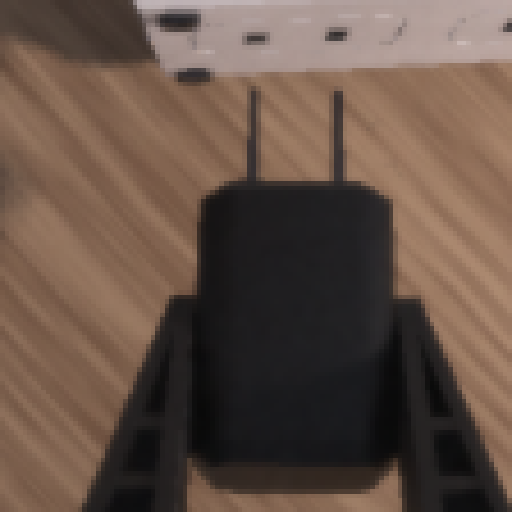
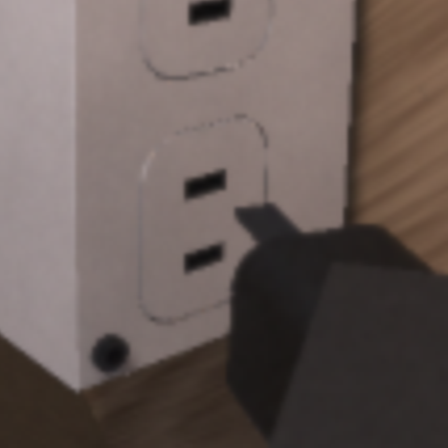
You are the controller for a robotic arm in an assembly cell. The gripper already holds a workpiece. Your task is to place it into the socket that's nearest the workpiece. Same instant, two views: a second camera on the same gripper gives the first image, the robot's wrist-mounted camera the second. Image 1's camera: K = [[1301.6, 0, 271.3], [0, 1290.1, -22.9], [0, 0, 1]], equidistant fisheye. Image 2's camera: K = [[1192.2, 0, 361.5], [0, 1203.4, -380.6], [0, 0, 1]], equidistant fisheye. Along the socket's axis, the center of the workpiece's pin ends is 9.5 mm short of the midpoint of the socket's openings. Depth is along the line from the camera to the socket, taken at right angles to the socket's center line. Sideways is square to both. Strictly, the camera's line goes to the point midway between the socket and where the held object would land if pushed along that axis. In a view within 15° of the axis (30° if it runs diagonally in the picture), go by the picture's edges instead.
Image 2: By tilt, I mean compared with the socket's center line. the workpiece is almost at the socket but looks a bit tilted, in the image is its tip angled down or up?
its tip is angled up.

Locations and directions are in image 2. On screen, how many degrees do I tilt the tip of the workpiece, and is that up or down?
14°, down

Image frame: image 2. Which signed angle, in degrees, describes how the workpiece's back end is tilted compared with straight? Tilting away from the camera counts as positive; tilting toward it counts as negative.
-15°

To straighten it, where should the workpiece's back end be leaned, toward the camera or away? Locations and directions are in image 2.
It should be leaned away from the camera.
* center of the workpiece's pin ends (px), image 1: (295, 97)
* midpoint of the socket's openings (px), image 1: (296, 36)
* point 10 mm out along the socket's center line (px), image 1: (299, 100)
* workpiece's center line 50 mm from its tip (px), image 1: (294, 412)
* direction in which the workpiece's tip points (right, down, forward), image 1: [0.01, -0.83, 0.56]
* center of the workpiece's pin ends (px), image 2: (250, 245)
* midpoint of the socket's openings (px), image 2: (205, 221)
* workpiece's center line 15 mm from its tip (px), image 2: (293, 294)
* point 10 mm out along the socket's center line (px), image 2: (250, 243)
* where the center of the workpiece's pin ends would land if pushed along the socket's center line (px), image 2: (207, 224)
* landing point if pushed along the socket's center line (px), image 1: (292, 37)
